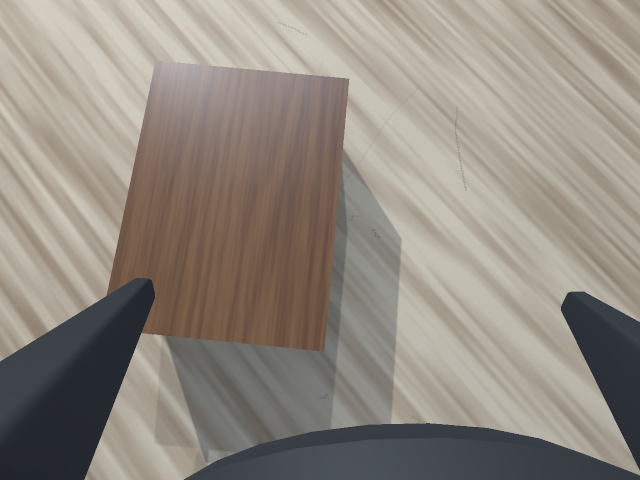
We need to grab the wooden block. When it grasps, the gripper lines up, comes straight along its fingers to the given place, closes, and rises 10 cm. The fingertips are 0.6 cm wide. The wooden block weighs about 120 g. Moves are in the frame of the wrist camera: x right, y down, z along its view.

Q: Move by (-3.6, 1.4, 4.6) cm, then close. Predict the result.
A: It's held firmly, and lifts cleanly.
